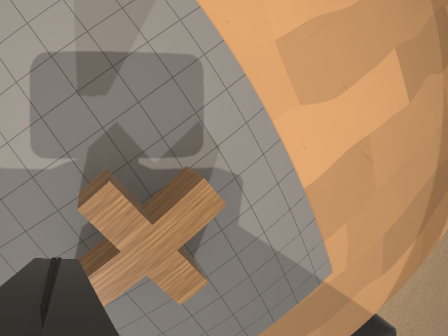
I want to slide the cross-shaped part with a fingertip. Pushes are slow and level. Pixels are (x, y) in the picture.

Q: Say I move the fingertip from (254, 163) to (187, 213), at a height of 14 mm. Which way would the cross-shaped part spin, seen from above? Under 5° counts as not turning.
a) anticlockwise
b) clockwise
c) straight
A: c
